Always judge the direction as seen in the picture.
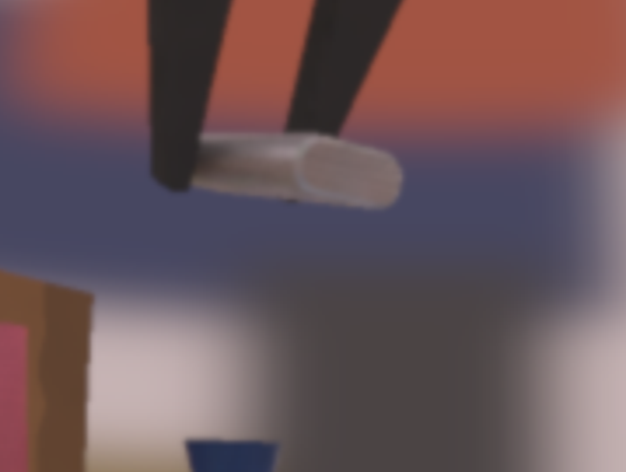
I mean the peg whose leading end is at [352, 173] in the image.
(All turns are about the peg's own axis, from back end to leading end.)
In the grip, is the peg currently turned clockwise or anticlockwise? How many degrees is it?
6° clockwise
